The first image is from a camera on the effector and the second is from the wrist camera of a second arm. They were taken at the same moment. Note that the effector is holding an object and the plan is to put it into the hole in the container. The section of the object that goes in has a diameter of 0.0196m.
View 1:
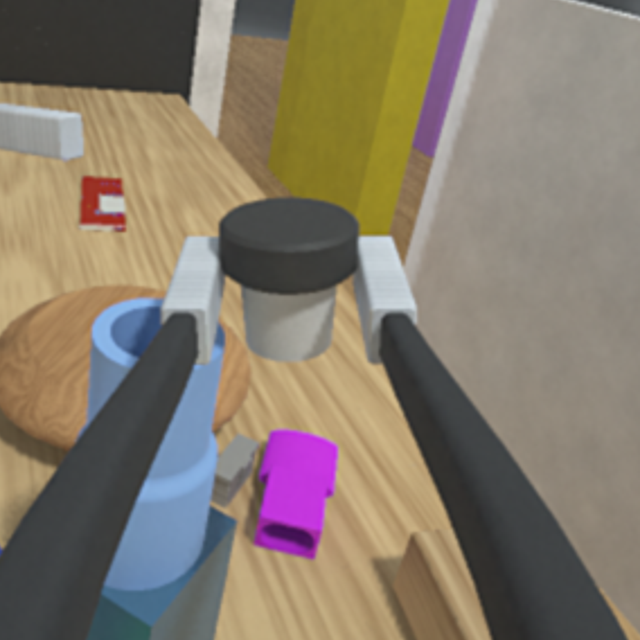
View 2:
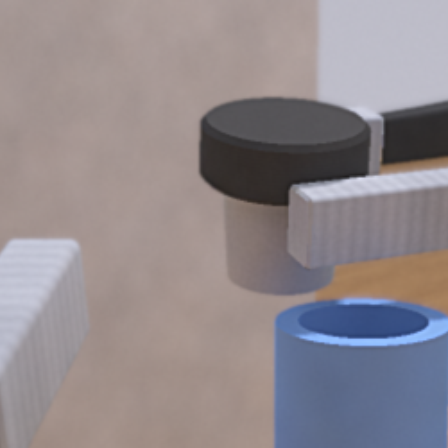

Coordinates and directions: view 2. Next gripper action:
Tilt the object's upper end 10° away from the camera, pivoting on its leading end. Shift the object 13.3 mm right and 23.0 mm toward the camera. Then guide it straight in.
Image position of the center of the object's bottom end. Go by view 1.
x=288, y=338
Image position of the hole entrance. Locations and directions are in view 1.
x=160, y=332
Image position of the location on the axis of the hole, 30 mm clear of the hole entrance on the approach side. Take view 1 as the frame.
x=175, y=198
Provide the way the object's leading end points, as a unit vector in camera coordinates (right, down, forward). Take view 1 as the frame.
[0.00, 0.92, 0.40]
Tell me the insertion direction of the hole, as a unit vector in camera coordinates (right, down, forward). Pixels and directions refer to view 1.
[-0.17, 0.88, 0.44]
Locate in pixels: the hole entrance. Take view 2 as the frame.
x=363, y=320
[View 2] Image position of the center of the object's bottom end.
x=280, y=273
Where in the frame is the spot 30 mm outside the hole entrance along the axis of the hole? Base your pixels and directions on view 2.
x=367, y=124
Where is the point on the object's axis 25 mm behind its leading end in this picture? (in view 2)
x=285, y=130
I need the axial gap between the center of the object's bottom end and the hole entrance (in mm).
1.7 mm
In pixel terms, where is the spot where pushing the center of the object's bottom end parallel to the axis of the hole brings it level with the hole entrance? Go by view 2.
x=280, y=283
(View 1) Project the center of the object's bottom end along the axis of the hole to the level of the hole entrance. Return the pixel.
x=287, y=345
